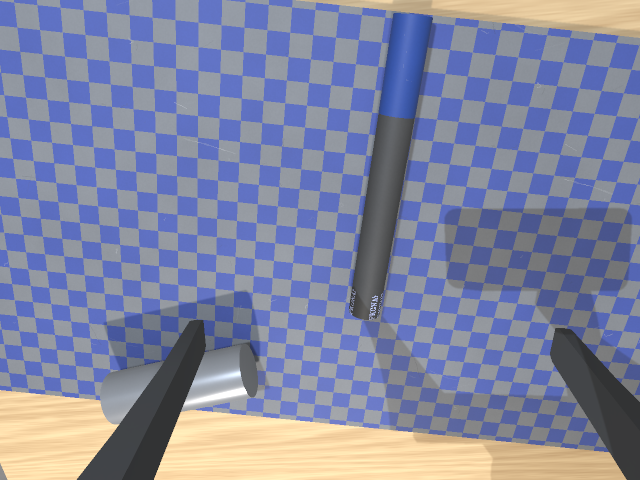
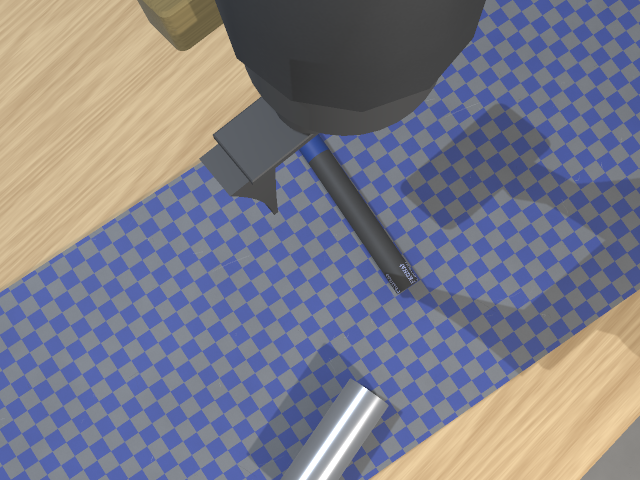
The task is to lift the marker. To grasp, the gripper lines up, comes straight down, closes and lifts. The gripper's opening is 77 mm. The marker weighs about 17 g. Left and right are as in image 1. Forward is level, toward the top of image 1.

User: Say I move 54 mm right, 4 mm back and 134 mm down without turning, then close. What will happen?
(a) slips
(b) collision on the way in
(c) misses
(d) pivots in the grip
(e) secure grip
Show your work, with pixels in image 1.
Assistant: Open fingertips: [388, 186] and [553, 189]
Their height above the table: 4 mm
Way in: a finger hits the marker at [387, 186].
Answer: b
